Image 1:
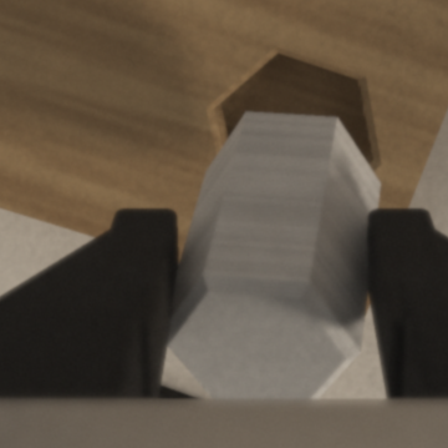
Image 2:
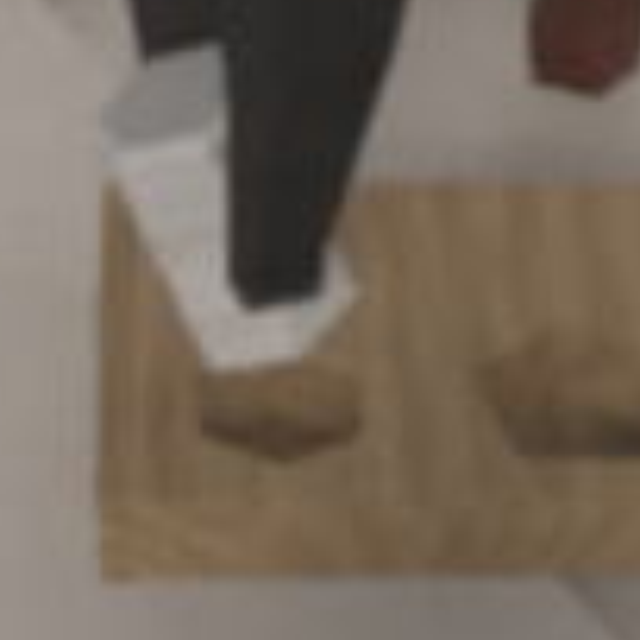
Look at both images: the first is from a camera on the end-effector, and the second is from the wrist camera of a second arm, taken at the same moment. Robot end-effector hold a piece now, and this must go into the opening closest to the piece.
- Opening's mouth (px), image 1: (294, 136)
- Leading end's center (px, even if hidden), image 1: (293, 171)
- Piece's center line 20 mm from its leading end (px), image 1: (271, 280)
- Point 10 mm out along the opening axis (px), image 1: (295, 159)
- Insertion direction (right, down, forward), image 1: [0.00, -0.37, 0.93]
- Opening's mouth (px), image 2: (279, 398)
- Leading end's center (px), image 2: (273, 317)
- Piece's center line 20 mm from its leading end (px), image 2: (211, 180)
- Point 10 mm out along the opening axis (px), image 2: (280, 332)
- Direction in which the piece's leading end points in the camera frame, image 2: [0.32, 0.62, 0.71]
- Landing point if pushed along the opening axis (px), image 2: (272, 398)
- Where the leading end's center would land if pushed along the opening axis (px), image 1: (292, 142)

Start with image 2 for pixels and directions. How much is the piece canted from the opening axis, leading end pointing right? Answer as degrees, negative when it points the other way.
21

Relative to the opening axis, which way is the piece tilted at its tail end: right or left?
Left

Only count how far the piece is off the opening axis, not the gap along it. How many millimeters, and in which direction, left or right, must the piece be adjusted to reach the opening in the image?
1 mm, right

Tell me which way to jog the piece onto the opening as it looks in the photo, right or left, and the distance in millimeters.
Right, 1 millimeter

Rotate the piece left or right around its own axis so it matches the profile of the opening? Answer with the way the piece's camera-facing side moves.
Left

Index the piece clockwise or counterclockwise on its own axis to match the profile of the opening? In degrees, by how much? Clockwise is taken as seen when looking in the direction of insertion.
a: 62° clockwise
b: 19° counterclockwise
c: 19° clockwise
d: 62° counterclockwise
c

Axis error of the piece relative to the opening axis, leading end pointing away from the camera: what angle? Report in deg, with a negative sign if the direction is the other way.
0

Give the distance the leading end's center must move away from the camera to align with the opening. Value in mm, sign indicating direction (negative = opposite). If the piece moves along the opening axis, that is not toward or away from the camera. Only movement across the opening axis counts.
0

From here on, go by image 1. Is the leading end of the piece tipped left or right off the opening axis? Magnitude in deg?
9° right

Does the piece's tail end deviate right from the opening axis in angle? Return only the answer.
No
